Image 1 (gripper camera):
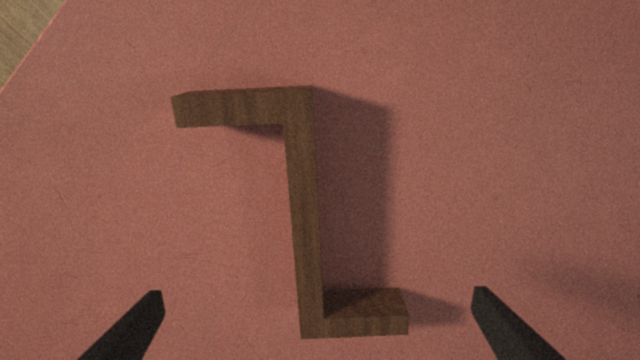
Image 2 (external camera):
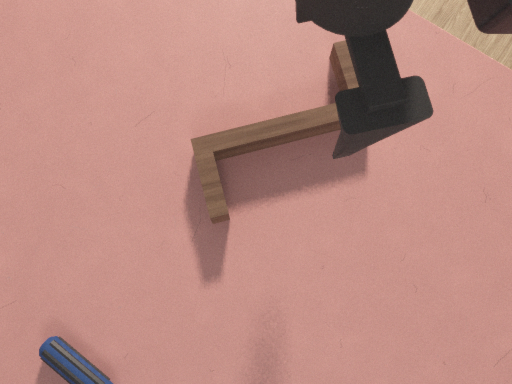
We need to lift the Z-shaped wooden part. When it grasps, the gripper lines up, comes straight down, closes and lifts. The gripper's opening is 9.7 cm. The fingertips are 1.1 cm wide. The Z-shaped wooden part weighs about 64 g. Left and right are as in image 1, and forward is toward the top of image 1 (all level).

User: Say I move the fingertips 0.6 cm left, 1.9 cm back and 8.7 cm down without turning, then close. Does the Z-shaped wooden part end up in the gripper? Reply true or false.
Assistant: true

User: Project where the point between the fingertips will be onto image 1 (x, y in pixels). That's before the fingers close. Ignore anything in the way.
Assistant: [306, 225]

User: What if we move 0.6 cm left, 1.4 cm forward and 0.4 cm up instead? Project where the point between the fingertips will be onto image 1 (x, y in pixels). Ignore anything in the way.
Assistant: [298, 270]

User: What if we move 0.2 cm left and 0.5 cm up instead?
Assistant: [312, 311]

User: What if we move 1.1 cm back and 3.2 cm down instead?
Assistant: [317, 269]

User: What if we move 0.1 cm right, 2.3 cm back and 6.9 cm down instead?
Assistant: [319, 247]

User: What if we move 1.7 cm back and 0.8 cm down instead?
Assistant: [319, 325]
